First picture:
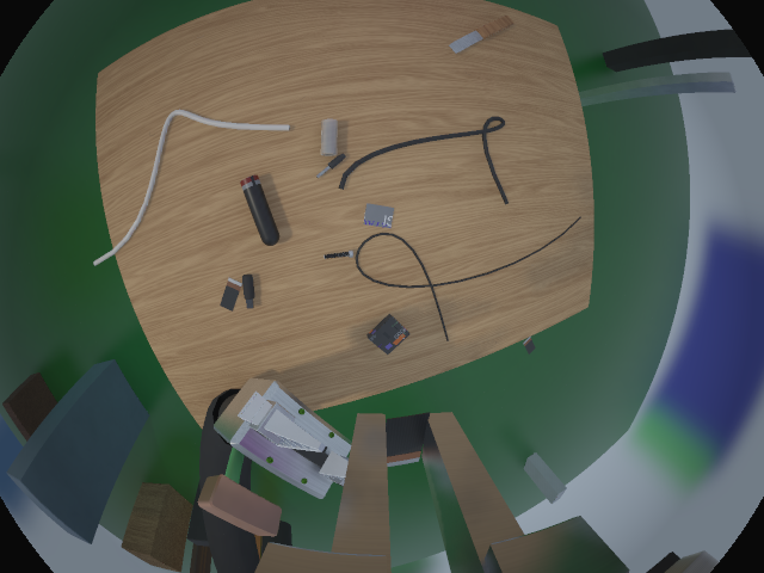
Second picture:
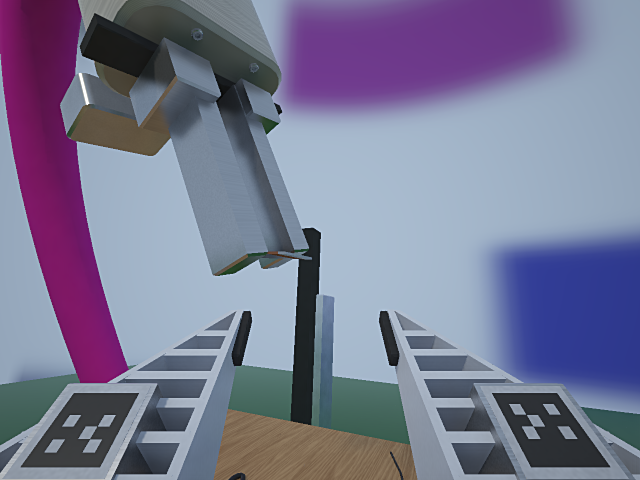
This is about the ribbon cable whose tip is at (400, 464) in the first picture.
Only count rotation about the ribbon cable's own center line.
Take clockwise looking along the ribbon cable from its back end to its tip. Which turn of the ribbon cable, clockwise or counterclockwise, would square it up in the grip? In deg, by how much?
clockwise, 11°
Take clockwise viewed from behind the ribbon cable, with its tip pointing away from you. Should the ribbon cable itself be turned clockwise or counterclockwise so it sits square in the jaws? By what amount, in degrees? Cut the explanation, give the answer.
clockwise, 11°
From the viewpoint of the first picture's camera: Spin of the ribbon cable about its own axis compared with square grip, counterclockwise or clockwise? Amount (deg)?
counterclockwise, 11°
